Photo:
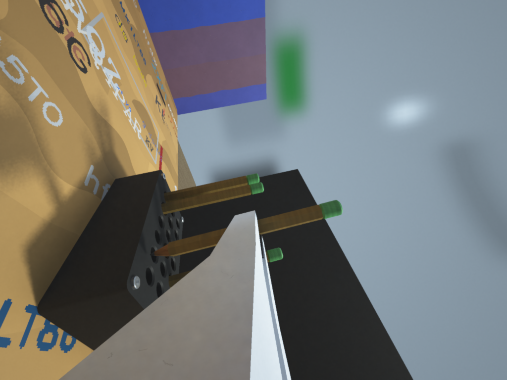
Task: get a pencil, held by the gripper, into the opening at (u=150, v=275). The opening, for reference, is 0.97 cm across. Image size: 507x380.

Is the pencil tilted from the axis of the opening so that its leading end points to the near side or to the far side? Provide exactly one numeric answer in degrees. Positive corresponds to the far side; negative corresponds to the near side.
+9.0
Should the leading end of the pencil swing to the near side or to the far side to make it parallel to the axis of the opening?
near side
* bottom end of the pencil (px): (150, 254)
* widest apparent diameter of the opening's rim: 18 px
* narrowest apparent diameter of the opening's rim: 7 px
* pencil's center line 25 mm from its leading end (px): (192, 244)
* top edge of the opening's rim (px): (149, 267)
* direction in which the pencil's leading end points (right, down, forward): [-0.97, 0.25, 0.05]
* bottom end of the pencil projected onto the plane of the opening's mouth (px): (146, 255)
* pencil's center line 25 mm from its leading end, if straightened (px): (194, 244)
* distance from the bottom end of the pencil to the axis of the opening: 11.5 mm
